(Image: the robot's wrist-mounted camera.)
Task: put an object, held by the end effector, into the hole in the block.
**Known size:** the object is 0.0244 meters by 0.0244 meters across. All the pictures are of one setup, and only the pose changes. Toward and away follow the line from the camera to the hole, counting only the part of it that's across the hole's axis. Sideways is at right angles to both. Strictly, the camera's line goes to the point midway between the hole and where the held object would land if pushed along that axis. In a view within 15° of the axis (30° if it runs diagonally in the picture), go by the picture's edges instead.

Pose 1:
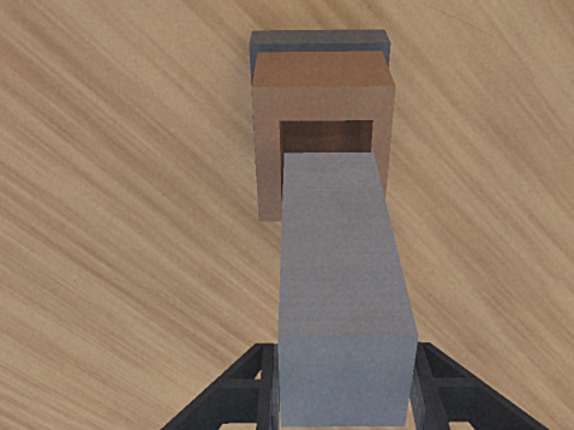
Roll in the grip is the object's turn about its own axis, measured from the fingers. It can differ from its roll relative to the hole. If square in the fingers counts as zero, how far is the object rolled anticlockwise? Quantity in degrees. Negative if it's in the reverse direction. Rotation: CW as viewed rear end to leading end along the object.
0

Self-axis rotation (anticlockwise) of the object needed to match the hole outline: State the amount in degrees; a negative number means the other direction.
0

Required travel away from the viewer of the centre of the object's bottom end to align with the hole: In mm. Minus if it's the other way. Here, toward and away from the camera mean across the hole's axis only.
0

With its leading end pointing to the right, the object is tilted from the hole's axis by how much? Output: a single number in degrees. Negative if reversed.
0

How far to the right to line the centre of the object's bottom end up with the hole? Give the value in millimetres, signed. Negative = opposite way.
0
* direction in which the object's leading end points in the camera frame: [0.00, -0.56, 0.83]

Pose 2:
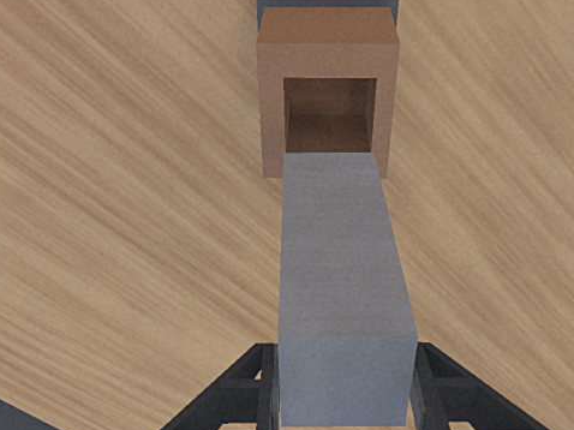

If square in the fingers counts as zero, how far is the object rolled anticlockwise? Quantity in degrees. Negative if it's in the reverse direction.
0

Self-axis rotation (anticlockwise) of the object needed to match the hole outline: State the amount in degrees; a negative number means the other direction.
0

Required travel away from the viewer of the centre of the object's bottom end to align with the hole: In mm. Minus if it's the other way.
-8

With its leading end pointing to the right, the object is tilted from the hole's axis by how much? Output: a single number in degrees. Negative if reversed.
-2

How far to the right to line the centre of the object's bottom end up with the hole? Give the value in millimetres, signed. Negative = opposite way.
1
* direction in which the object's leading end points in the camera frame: [0.00, -0.56, 0.83]

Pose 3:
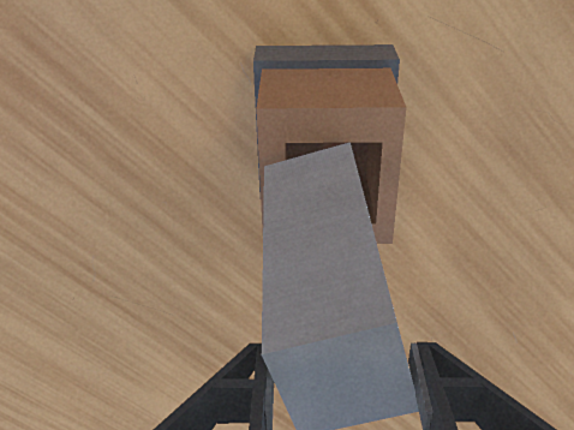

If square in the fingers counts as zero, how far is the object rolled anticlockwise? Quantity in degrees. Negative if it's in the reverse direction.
16

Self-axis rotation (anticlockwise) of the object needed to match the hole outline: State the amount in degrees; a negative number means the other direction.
-16

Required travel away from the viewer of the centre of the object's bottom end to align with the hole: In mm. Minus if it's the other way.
3

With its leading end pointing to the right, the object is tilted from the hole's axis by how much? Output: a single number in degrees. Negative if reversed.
-2

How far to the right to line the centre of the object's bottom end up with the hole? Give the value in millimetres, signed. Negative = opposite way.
4
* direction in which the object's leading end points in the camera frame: [-0.04, -0.56, 0.83]

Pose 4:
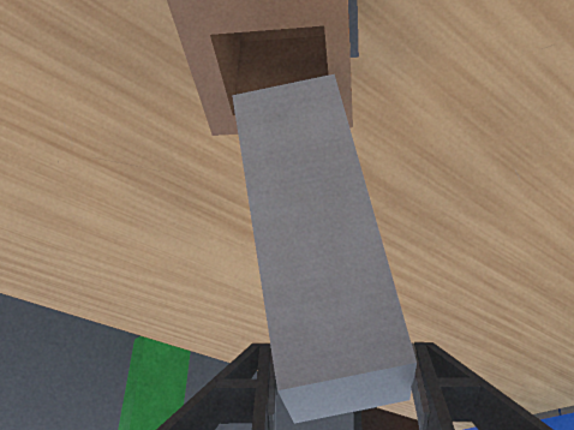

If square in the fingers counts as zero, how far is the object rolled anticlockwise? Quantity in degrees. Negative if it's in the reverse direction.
6

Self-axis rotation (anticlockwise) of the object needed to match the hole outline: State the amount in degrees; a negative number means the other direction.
0

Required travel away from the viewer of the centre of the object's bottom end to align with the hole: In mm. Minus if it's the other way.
-3

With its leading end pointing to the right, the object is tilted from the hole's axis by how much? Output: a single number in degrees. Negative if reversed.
-11

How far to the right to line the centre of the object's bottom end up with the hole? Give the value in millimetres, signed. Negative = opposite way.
-4
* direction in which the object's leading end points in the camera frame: [-0.16, -0.84, 0.52]

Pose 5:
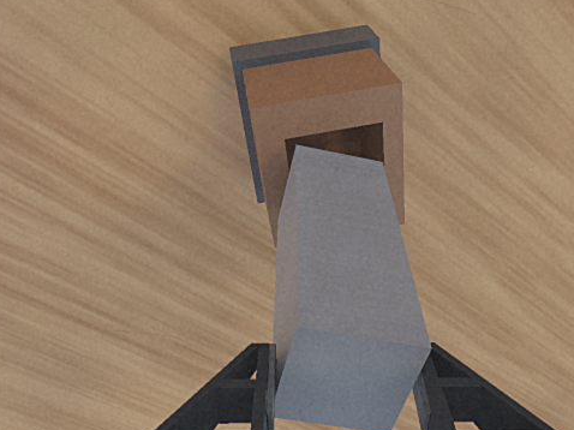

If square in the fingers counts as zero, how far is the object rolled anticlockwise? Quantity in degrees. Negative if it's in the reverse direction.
-13

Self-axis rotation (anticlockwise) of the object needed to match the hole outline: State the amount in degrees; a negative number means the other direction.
19

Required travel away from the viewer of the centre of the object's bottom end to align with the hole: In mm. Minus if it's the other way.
-1

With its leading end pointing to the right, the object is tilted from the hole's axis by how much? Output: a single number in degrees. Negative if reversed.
8

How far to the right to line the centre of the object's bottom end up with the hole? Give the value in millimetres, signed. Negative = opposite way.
4
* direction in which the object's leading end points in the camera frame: [0.00, -0.56, 0.83]

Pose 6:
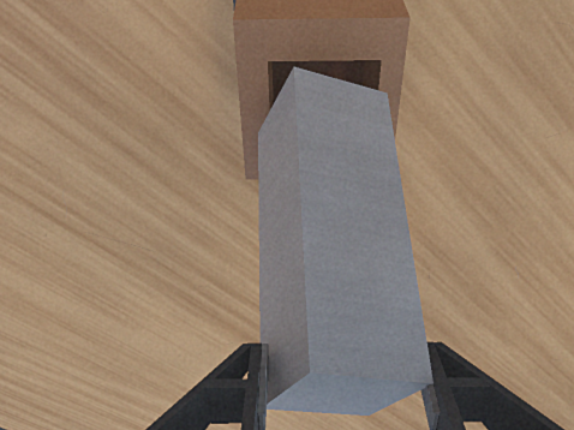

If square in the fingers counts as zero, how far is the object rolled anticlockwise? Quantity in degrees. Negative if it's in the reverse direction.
-23

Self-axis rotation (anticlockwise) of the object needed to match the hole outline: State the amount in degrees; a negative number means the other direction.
23

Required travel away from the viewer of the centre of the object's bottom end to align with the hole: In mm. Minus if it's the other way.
2

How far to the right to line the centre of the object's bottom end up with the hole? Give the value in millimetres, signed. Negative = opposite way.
1
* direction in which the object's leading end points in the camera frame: [-0.04, -0.86, 0.51]

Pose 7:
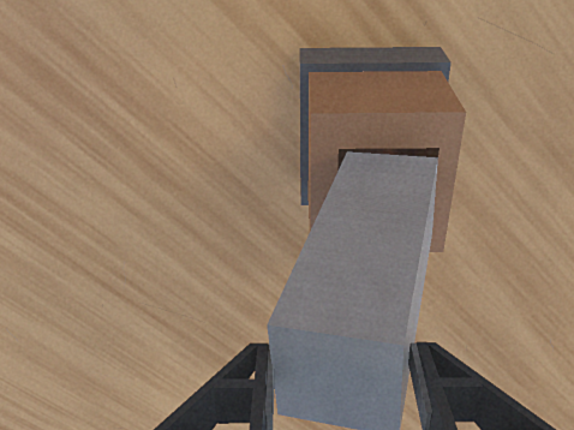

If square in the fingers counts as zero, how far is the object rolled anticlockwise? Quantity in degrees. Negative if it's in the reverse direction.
3

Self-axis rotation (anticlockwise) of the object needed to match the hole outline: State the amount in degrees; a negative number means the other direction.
-3

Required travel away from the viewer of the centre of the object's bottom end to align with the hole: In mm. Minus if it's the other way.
2

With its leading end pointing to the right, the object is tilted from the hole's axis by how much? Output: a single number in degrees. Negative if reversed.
15

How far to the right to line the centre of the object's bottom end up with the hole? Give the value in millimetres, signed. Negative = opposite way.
-1
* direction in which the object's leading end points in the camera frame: [0.27, -0.55, 0.79]

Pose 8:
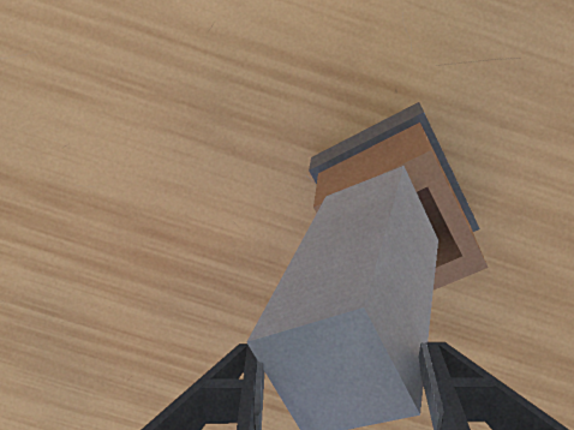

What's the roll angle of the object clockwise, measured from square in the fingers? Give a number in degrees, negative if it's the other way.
-28

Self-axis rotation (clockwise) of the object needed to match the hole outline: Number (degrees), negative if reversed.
-2

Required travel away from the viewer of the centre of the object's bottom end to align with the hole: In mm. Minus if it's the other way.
18

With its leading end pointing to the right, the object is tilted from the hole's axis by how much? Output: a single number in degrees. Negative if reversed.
10

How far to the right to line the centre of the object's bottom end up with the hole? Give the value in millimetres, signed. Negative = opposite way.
6
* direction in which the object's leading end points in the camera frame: [0.26, -0.44, 0.86]
